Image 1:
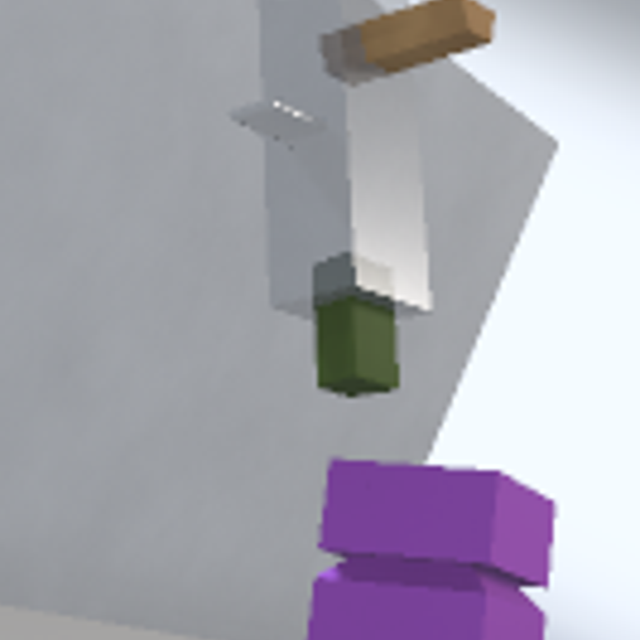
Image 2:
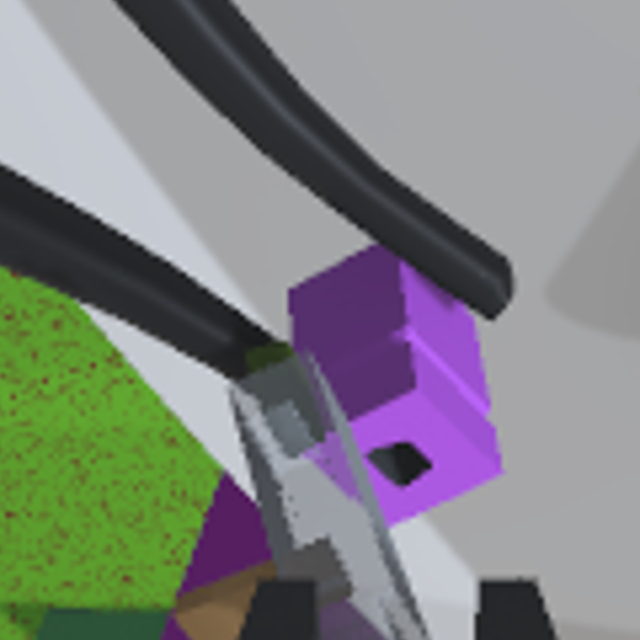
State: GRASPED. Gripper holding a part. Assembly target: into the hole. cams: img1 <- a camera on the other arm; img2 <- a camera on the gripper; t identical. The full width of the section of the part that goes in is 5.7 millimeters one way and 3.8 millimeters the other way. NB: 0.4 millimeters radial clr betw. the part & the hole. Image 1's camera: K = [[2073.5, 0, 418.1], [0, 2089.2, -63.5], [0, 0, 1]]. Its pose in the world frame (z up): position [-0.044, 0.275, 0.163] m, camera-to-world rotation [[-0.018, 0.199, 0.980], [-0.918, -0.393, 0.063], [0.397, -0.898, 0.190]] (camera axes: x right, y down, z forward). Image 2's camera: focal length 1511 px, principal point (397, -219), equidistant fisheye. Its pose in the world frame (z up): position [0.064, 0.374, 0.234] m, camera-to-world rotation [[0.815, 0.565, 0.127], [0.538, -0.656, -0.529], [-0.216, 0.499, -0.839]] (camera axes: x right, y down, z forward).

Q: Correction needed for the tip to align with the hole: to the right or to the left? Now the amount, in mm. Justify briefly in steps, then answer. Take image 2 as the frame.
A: Tip at (276, 365), hole at (401, 462)
Gap along the axis ≈ 3.0 mm
Pushed straight in, it lands at (275, 340)
Its miss has a component of 115.3 px to the left
Scale that way ≈ 11.47 px/mm
Offset = 115.3 / 11.47 = 10.1 mm
=> right, 10.1 mm
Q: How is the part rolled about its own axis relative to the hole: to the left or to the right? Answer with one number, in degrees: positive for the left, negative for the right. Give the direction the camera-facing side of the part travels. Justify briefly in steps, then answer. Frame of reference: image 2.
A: Across its tip, its midline runs from (255, 374) to (297, 356)
Matched to the hole, that would run from (258, 377) to (294, 353)
So it's rolled about 14° to the right
=> -14
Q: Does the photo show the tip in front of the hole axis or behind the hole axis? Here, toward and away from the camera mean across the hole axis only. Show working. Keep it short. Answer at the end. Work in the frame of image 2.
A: Image 2: tip at (276, 365), hole at (401, 462)
Image 1: tip at (355, 387), hole at (445, 480)
Let g be the gap along the axis, d the offset away from image 2's camera, and s the offset to the right in image 2
s ≈ -10.1 mm
In image 2 it looks -9.2 mm out along the axis: 0.75 g + 0.66 d + 0.03 s = -9.2
In image 1 it looks 5.3 mm out along the axis: 0.99 g - 0.08 d - 0.09 s = 5.3
Solving: g = 3.1 mm, d = -17.0 mm
=> in front
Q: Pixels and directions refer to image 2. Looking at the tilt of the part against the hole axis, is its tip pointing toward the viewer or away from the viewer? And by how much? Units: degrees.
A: away, 5°
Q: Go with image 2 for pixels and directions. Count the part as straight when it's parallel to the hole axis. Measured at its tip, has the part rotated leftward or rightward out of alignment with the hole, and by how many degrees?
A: Leftward, 10°
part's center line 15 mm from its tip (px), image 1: (344, 174)
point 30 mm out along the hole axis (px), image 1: (487, 96)
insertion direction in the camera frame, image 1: [-0.12, 0.92, -0.36]
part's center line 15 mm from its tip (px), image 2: (314, 485)
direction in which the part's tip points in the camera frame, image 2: [-0.25, -0.28, 0.93]
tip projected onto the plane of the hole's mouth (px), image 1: (349, 433)
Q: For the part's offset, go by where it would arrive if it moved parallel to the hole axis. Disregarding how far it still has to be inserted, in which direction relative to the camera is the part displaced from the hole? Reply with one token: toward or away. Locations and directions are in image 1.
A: toward
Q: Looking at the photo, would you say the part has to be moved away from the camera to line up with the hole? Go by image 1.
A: Yes
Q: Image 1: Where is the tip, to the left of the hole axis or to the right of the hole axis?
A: left
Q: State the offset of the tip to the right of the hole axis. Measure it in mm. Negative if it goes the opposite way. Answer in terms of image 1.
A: -7.1
